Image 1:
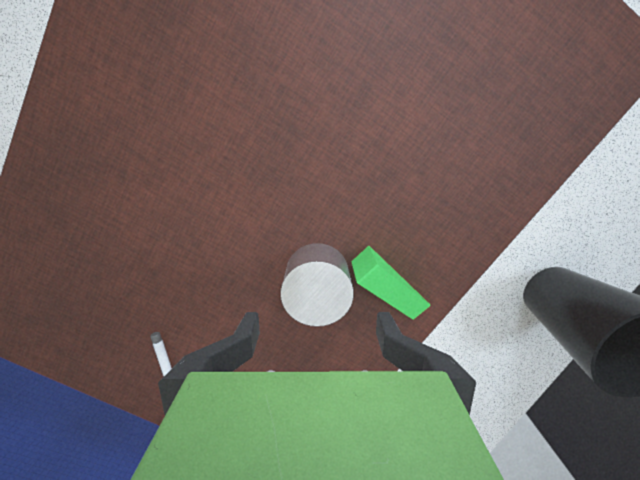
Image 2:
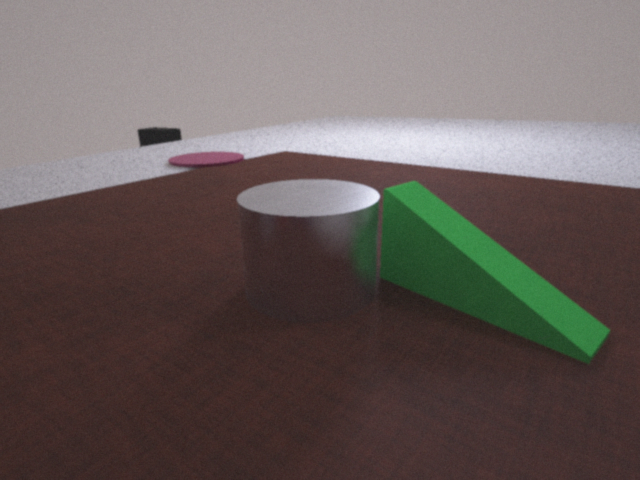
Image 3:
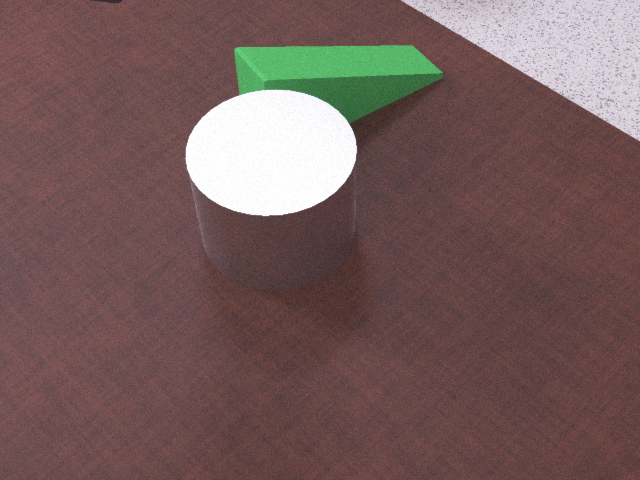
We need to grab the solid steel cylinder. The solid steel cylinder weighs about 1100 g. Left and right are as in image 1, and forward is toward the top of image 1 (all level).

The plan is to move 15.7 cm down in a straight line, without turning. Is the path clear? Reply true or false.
false
